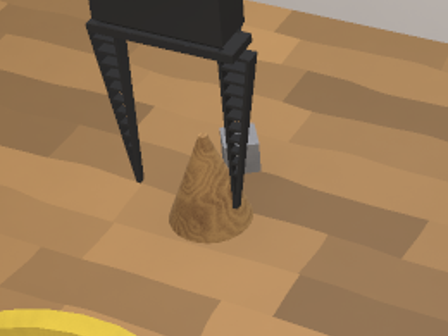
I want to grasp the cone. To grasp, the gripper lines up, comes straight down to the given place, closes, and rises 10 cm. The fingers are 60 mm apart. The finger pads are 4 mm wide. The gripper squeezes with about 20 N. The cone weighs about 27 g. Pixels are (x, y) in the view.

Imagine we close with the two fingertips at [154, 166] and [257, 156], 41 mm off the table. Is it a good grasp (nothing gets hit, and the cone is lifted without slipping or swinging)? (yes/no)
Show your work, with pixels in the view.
Way in: clear.
The fingers overlap it by 19 mm from their tips.
Width at the pads: 18 mm
Once gripped, the pads press on it about 20° from head-on.
Weight: about 27 g
Center of mass: [208, 193], 1 mm horizontally from the middle of where it's gripped
The pads can hold that.
Answer: yes
